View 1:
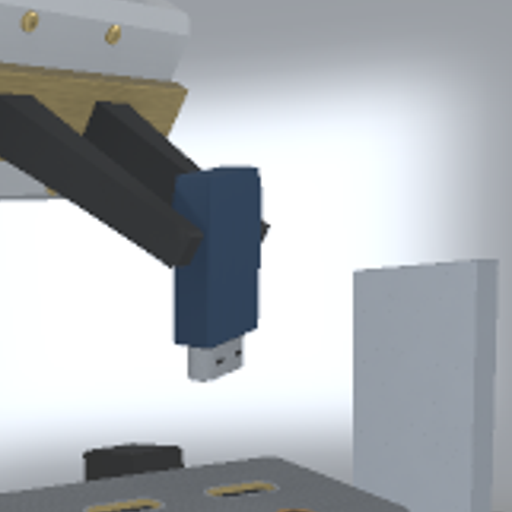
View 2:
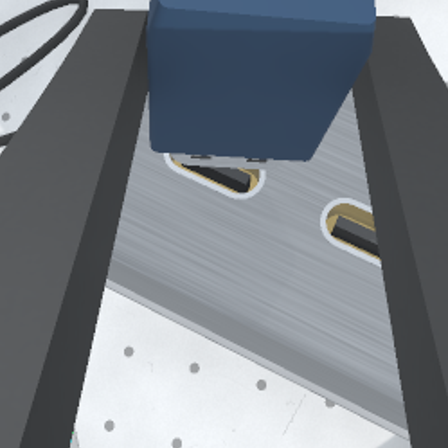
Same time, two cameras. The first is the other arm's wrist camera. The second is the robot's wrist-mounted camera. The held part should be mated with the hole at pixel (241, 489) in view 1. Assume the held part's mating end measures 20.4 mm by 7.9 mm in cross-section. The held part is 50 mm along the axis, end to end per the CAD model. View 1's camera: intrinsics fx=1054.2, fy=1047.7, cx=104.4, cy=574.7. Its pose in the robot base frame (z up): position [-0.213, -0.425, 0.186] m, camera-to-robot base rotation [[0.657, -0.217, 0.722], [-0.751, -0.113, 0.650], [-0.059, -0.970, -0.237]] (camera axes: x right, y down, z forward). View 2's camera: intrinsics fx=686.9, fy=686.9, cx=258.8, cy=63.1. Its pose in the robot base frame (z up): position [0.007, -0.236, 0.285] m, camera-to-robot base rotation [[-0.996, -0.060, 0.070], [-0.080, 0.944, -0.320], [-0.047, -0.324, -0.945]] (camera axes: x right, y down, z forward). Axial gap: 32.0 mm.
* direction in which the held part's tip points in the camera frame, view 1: [0.04, 0.89, 0.46]
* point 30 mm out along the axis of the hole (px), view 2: (207, 106)

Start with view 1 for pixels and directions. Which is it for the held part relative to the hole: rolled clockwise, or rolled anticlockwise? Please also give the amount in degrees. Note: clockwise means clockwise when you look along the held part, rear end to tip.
24° anticlockwise

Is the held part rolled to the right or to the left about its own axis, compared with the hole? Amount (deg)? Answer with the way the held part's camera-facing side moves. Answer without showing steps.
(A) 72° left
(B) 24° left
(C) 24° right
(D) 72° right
C
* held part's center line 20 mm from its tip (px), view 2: (240, 95)
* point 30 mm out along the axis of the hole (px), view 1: (249, 381)

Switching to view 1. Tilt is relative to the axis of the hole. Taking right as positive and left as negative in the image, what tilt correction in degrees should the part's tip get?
-2°
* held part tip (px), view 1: (216, 371)

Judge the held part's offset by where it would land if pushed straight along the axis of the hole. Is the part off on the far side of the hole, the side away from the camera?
Yes
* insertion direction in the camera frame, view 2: [-0.02, 0.46, 0.89]
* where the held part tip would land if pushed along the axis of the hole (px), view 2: (230, 199)
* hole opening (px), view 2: (214, 162)

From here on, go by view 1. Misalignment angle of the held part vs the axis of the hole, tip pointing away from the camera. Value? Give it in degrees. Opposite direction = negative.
6

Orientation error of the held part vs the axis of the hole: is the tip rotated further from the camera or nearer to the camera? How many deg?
6° further
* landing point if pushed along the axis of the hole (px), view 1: (209, 487)
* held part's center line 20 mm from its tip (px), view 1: (217, 295)
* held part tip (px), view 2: (227, 145)

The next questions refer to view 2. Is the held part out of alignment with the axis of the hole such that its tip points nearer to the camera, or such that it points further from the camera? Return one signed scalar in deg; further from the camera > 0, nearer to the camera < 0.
0
